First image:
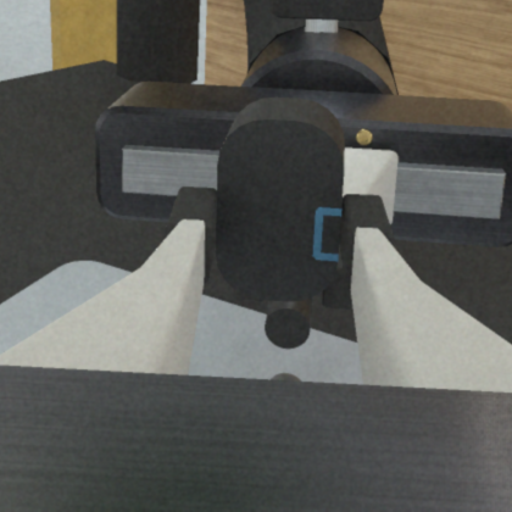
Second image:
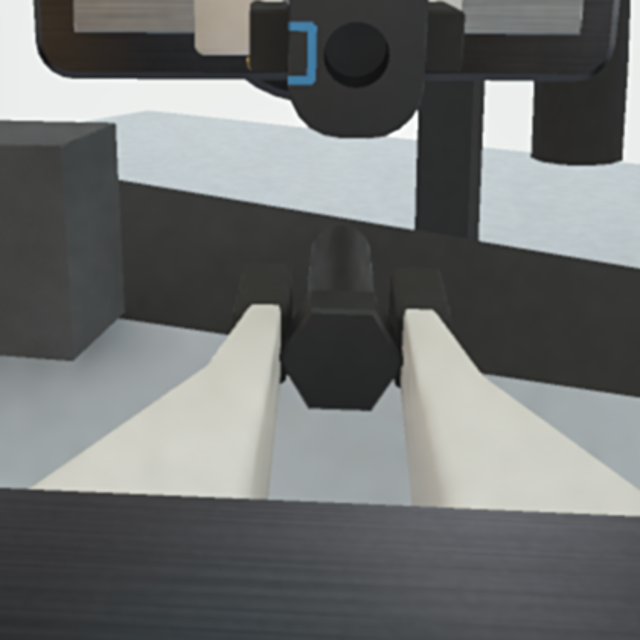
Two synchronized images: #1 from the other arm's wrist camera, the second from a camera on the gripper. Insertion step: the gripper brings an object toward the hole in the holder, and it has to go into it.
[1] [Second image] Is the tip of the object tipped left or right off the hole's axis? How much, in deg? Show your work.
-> Tip at [340, 253]
30 mm back along its center line: [340, 323]
If it were straight, that would be at [340, 323]
The difference has a component of 0.0 px left
At about 7.38 px/mm, that's 0.0 / 7.38 = 0.0 mm
Its tail end leans asin(0.0 / 30) = 0° that way
Answer: 0°

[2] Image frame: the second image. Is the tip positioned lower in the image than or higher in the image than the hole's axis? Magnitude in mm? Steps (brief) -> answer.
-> Tip at [340, 253], hole at [356, 55]
Gap along the axis ≈ 5.8 mm
Pushed straight in, it lands at [340, 243]
Its miss has a component of 187.8 px down in the image
Scale that way ≈ 5.96 px/mm
Offset = 187.8 / 5.96 = 31.5 mm
Answer: 31.5 mm lower
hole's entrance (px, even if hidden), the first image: [284, 199]
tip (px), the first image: [287, 328]
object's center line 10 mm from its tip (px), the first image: [290, 306]
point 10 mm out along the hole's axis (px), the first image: [287, 182]
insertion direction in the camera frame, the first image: [-0.13, 0.31, -0.94]
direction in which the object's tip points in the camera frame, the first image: [-0.13, 0.31, -0.94]
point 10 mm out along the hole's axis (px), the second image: [357, 64]
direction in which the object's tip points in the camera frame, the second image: [0.08, -0.29, 0.95]
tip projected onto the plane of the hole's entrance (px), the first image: [285, 342]

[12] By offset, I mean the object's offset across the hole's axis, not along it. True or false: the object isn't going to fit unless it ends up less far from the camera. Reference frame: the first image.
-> True
